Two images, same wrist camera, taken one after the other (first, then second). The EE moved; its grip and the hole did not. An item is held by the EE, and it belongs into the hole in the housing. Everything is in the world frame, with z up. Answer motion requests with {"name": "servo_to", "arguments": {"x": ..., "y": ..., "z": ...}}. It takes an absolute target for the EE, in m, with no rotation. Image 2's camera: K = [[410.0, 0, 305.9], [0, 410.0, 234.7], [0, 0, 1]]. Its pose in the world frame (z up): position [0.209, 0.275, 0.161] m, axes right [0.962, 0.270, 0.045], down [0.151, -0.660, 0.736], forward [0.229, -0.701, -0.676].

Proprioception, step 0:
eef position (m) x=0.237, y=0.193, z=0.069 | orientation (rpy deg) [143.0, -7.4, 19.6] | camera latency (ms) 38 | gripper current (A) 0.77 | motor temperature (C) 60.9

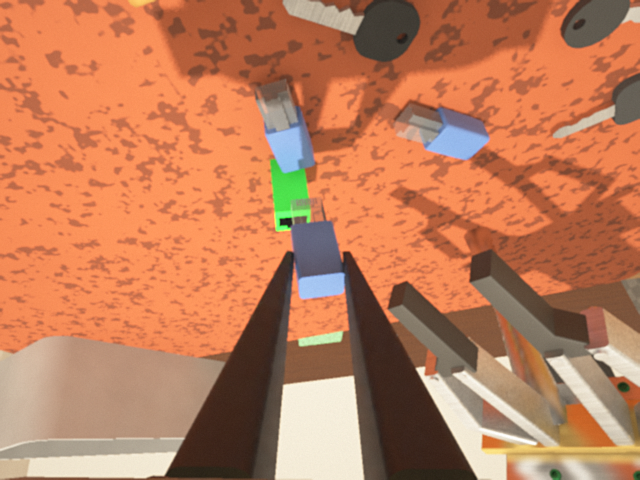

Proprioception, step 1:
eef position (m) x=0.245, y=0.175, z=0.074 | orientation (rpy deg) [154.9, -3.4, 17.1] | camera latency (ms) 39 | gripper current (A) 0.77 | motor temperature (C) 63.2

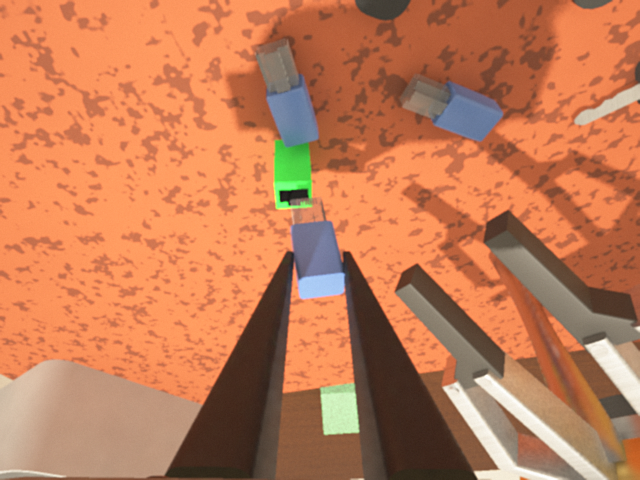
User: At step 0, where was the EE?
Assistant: x=0.237, y=0.193, z=0.069
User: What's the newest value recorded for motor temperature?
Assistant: 63.2 C
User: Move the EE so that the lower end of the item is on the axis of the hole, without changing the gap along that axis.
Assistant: {"name": "servo_to", "arguments": {"x": 0.242, "y": 0.170, "z": 0.074}}
